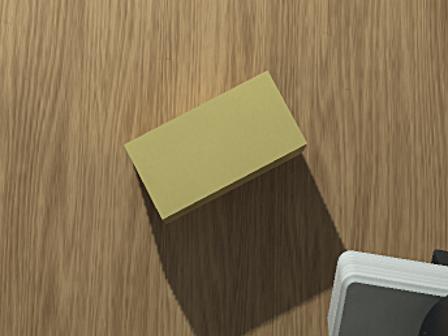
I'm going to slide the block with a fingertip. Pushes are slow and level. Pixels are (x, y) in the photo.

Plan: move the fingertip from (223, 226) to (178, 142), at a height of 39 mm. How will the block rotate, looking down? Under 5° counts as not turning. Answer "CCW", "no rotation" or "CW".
CW

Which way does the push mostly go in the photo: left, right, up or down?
up
